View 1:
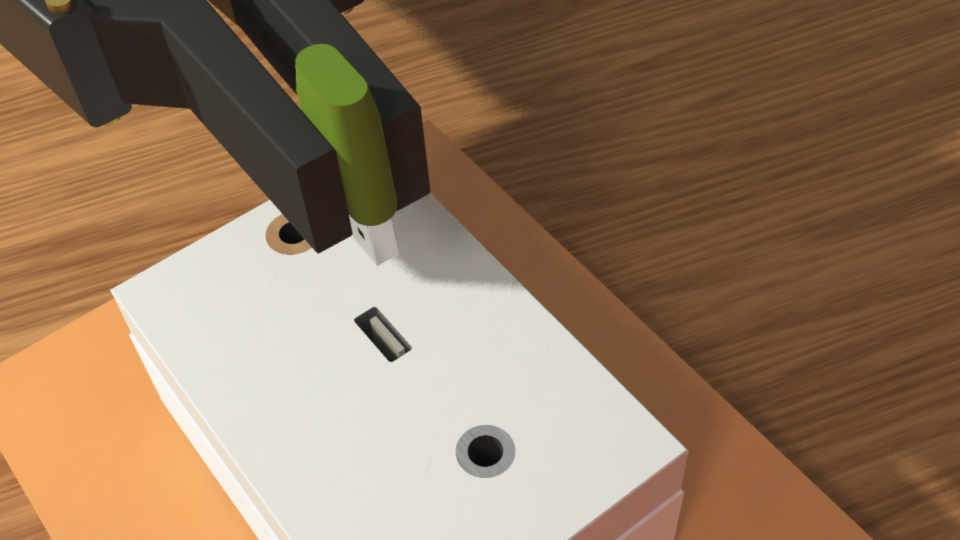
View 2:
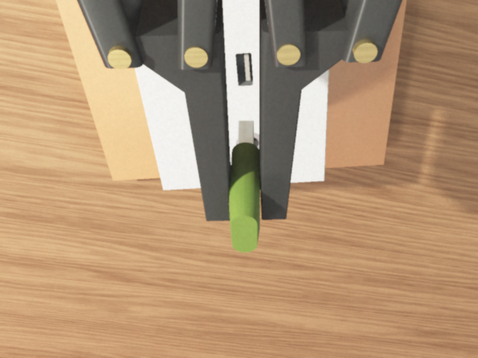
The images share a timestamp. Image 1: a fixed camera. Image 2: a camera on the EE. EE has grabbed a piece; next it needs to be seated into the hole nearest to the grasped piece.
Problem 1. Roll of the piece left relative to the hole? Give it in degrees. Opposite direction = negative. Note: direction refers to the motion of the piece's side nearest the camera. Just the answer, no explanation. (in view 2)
-3
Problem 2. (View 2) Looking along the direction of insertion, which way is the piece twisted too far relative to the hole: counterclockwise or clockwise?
clockwise
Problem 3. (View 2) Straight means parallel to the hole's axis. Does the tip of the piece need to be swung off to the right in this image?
No.
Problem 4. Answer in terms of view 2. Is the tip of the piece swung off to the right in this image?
Yes.
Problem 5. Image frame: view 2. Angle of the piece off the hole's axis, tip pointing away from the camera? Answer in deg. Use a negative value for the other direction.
0
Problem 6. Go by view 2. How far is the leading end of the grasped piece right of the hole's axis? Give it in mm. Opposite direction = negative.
0.0
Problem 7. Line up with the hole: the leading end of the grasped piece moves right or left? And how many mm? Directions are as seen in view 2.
0.0 mm
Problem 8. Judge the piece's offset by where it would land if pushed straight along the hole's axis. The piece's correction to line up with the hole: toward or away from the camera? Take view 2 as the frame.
Toward
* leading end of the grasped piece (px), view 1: [369, 237]
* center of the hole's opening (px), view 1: [382, 334]
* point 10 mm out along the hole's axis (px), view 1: [376, 303]
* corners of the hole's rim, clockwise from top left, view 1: [352, 319], [375, 305], [413, 348], [390, 363]
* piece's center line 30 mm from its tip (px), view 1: [340, 112]
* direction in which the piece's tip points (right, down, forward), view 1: [0.07, 0.59, 0.80]
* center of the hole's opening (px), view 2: [244, 69]
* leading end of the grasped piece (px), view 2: [246, 135]
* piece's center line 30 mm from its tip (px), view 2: [244, 211]
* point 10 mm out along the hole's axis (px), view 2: [245, 87]
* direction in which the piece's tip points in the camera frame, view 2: [0.02, -0.70, 0.72]
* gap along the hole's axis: 31.1 mm
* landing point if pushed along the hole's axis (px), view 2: [244, 75]
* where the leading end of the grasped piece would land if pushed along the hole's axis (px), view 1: [388, 341]
